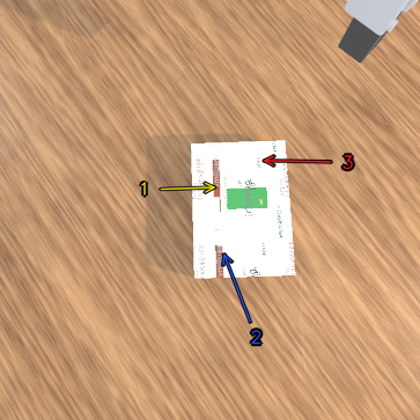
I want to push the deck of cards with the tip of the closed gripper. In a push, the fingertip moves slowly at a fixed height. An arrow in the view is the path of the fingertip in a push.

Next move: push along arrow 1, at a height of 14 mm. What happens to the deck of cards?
It slides, and turns clockwise by about 20° (seen from above).
